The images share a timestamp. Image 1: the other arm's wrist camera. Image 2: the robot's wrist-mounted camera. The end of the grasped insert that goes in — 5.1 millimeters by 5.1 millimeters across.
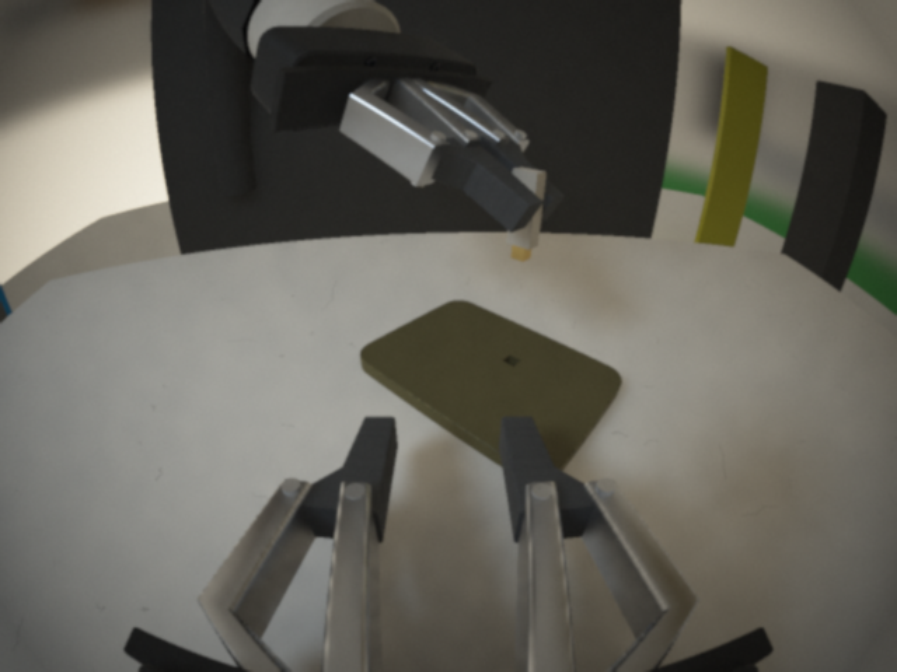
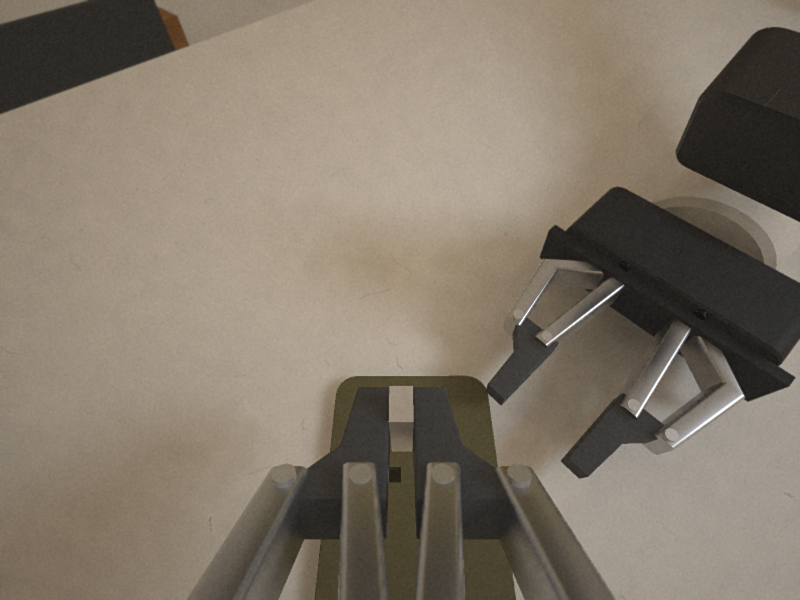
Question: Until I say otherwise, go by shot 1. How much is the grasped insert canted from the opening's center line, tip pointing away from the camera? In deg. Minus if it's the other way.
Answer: 0
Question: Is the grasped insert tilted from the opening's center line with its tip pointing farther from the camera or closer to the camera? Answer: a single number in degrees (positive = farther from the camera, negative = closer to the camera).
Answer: 0
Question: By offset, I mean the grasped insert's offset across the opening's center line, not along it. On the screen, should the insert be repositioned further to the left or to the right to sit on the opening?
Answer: It should be repositioned further to the right.
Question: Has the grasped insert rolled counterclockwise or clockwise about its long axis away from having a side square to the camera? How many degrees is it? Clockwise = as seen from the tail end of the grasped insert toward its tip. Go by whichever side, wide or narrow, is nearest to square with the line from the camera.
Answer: Unclear from this view: probably between 63° clockwise and 17° clockwise. A closer look or another angle would help.
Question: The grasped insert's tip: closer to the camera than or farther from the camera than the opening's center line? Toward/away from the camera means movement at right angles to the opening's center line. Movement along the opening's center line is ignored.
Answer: closer
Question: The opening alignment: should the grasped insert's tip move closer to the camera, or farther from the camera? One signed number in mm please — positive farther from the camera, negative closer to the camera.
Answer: 3
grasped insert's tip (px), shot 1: [520, 258]
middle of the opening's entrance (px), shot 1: [511, 360]
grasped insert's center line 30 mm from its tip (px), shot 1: [529, 173]
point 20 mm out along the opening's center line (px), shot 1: [517, 320]
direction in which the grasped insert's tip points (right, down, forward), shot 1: [-0.02, 0.83, 0.55]
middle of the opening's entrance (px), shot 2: [393, 474]
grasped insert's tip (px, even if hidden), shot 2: [402, 440]
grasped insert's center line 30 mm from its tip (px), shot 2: [401, 405]
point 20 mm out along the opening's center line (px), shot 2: [392, 462]
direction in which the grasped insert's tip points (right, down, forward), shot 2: [0.01, 0.58, 0.81]
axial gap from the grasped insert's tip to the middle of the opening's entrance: 47 mm
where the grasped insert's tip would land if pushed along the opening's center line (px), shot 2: [402, 474]
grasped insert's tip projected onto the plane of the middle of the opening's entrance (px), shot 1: [507, 364]
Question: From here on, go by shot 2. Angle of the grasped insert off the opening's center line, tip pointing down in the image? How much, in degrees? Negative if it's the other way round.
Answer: 0
